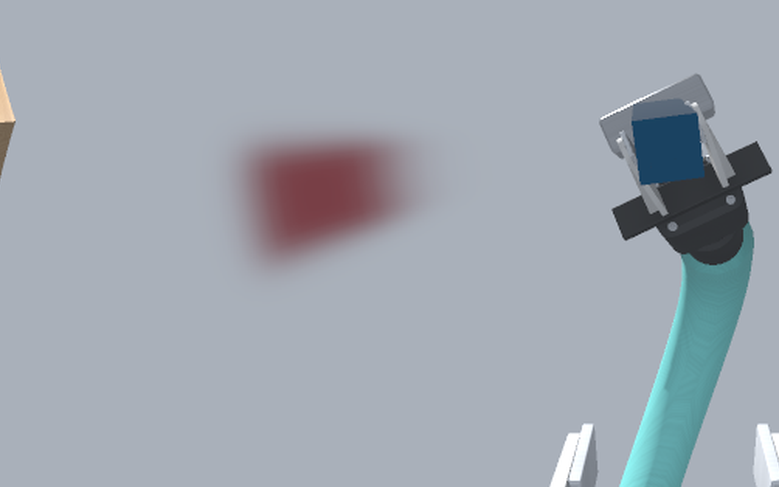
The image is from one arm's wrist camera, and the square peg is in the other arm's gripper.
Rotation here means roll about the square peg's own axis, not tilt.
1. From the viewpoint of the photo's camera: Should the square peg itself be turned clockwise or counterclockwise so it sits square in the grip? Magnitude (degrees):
Counterclockwise, 18°

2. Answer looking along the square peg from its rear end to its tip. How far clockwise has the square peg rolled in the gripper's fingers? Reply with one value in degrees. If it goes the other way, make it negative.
-18
